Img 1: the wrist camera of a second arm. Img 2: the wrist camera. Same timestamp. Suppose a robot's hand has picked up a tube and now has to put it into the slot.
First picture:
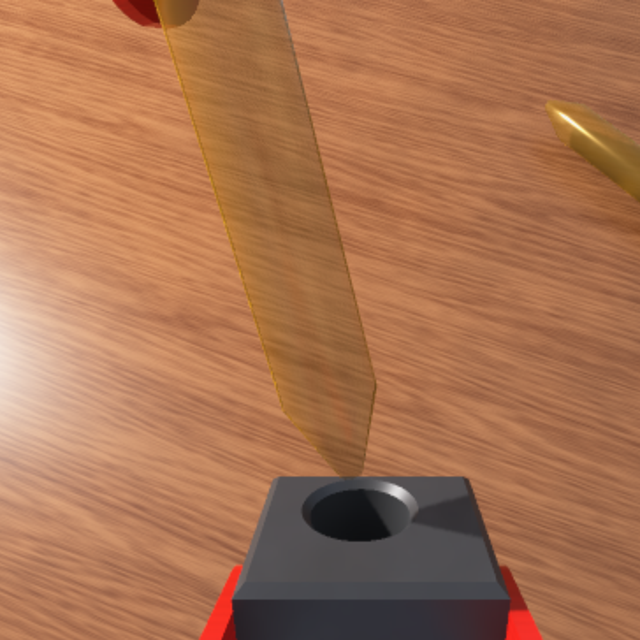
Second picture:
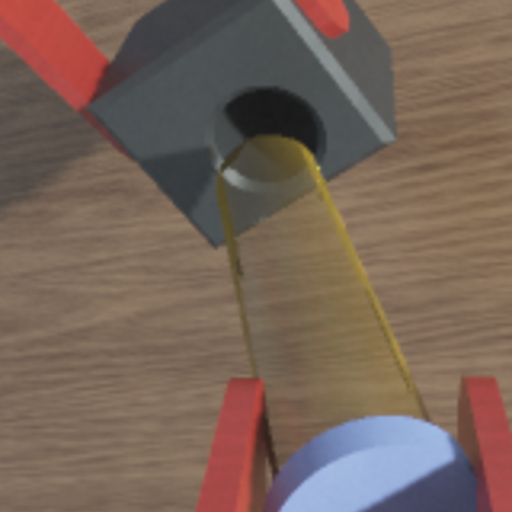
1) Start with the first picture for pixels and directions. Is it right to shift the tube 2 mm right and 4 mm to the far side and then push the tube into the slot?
No. Swing the tube's tail end 13° right and 3° to the near side, pivoting on its tip. Then make that move, and guide it straight in.

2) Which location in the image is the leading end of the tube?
[351, 473]

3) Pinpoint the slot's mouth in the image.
[360, 507]

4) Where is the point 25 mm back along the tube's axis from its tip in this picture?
[323, 373]

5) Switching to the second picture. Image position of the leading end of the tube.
[256, 148]

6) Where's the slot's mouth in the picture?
[265, 141]

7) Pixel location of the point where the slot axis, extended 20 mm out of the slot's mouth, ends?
[257, 184]

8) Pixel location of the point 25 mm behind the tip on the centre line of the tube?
[271, 195]

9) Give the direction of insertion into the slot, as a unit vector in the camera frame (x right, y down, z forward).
[0.01, -0.46, 0.89]

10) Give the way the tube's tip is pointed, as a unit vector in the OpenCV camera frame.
[-0.21, -0.36, 0.91]

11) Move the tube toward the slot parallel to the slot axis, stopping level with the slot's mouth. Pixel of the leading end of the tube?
[261, 124]

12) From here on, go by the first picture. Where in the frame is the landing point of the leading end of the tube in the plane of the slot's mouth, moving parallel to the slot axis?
[352, 516]

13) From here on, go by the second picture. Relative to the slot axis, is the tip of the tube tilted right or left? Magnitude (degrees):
11° left

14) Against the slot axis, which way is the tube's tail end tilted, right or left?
Right
